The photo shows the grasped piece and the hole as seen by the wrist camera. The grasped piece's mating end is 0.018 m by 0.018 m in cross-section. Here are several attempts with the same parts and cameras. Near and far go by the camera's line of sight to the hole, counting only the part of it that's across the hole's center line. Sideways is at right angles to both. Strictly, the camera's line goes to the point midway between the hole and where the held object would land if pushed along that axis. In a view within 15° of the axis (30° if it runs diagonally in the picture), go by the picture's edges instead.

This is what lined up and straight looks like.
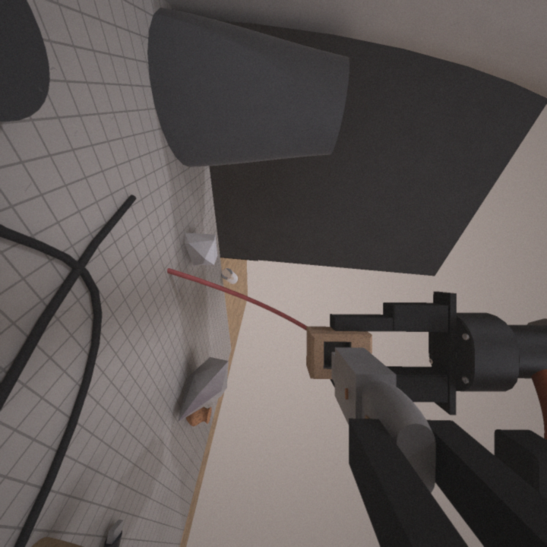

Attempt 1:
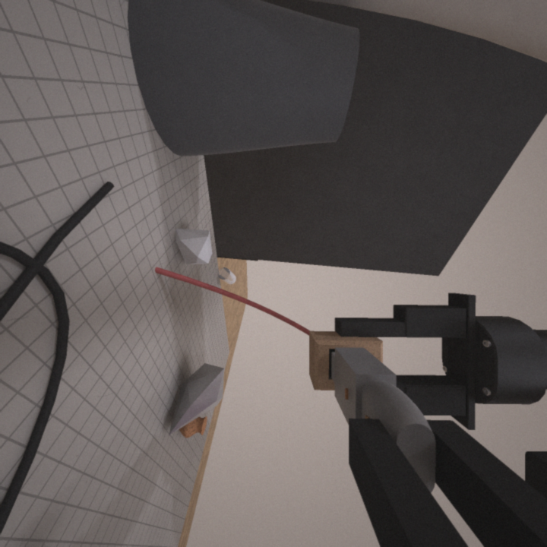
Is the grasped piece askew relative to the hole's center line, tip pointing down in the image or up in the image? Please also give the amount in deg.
0°
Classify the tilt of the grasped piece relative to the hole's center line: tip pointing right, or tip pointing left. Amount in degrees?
0°
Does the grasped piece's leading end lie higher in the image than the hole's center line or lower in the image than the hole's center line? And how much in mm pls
Lower, 0.2 mm
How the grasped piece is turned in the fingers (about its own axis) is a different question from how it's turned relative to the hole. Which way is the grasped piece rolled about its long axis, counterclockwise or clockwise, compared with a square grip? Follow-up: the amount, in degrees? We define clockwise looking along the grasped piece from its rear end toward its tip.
0°
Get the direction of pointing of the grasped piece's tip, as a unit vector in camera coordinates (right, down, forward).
[0.02, 0.00, 1.00]

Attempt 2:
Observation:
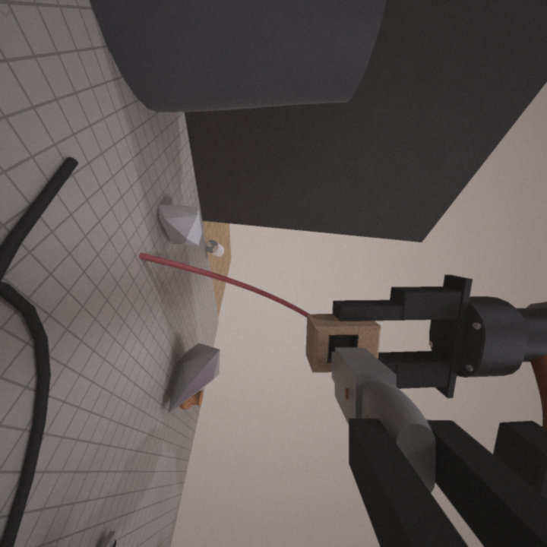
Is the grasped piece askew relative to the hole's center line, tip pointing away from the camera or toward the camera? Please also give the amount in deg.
Away, 11°
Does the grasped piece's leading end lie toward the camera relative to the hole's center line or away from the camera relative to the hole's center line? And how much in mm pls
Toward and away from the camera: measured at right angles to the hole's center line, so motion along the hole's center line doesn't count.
Away, 7.9 mm
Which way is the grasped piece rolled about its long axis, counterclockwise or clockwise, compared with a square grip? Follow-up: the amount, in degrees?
0°
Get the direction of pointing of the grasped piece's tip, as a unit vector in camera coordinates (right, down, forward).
[0.02, 0.00, 1.00]

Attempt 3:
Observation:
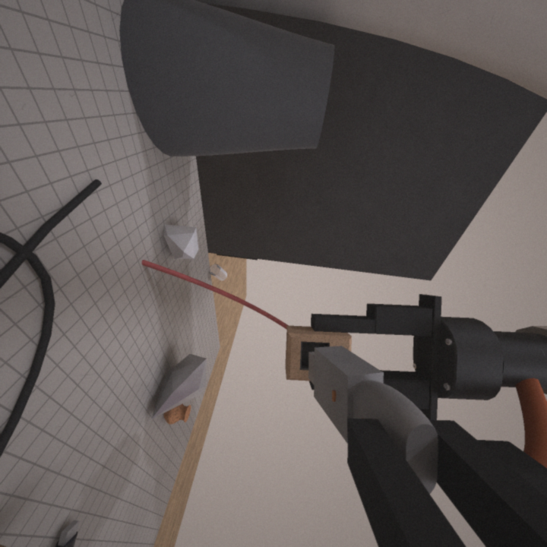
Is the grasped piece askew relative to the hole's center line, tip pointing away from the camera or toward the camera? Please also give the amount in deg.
Toward, 7°
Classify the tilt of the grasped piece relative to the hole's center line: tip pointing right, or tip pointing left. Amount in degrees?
Left, 12°
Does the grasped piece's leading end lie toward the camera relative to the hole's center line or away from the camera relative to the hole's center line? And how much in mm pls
Away, 0.9 mm
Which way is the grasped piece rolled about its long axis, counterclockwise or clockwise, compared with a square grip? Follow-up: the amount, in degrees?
0°
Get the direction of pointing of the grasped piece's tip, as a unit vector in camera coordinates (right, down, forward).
[-0.22, -0.01, 0.98]

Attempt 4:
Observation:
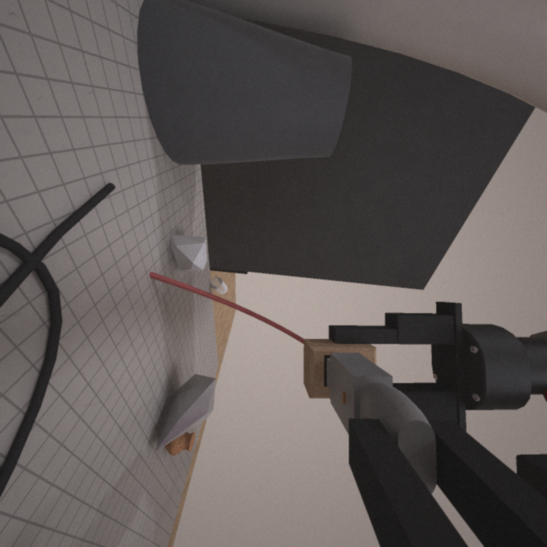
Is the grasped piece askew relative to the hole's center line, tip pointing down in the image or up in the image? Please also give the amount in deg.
0°
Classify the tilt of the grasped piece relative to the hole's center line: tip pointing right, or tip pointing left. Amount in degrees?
0°
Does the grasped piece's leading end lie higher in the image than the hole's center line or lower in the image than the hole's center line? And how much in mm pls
Higher, 0.2 mm
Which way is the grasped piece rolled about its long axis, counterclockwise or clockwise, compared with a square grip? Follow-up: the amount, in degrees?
Clockwise, 1°
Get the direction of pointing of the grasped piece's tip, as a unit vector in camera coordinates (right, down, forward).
[-0.03, 0.07, 1.00]

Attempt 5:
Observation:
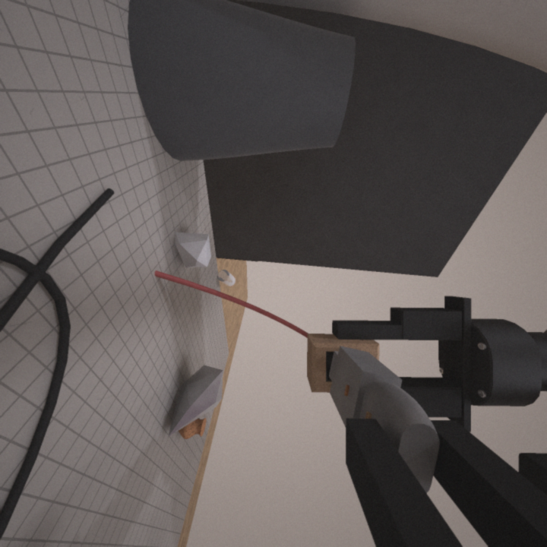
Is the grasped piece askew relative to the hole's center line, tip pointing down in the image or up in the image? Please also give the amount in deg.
0°
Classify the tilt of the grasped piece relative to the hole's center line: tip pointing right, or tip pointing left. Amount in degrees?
0°
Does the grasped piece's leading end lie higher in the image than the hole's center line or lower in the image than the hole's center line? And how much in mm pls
Higher, 1.7 mm
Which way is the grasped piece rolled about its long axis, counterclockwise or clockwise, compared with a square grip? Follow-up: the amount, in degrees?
Clockwise, 12°
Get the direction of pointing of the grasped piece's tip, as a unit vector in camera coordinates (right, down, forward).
[0.01, 0.01, 1.00]

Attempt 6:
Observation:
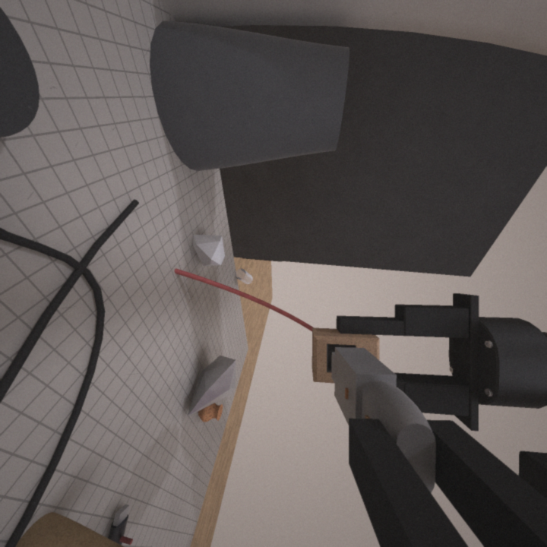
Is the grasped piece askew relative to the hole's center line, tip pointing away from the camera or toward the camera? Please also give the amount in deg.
Toward, 3°
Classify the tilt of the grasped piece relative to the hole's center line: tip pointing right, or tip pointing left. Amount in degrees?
Left, 6°
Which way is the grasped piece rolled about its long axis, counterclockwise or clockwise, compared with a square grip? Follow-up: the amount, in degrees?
Clockwise, 1°
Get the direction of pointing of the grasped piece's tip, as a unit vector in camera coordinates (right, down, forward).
[0.02, 0.00, 1.00]
